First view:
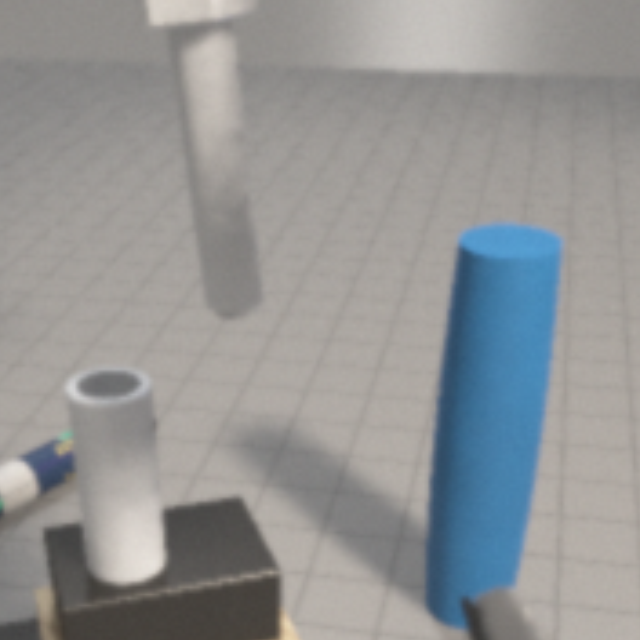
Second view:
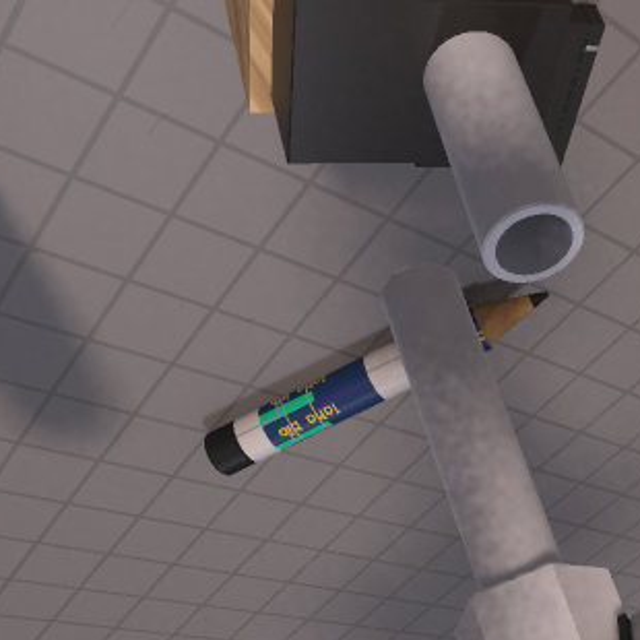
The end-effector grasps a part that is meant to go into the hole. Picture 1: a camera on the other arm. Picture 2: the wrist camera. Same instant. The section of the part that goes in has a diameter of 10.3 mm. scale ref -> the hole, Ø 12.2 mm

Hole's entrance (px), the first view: [108, 384]
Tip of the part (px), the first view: [235, 312]
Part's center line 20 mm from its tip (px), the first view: [221, 196]
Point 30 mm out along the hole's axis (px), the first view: [92, 223]
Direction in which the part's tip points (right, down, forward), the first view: [0.12, 0.84, 0.53]
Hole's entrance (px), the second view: [534, 245]
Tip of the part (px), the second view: [415, 279]
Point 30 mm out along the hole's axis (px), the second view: [592, 400]
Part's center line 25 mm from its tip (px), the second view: [472, 438]
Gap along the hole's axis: 14.3 mm
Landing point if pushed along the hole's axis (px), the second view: [392, 203]
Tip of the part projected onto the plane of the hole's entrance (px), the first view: [237, 386]
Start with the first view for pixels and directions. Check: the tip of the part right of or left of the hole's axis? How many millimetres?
23.9 mm right
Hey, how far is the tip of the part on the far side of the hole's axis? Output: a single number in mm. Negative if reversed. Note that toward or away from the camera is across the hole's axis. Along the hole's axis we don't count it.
-3.9
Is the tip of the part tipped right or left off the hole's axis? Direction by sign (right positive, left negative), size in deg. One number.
5.3
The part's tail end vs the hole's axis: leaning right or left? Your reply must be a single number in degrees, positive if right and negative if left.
-5.3
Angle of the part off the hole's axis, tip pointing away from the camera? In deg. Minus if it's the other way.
-4.2
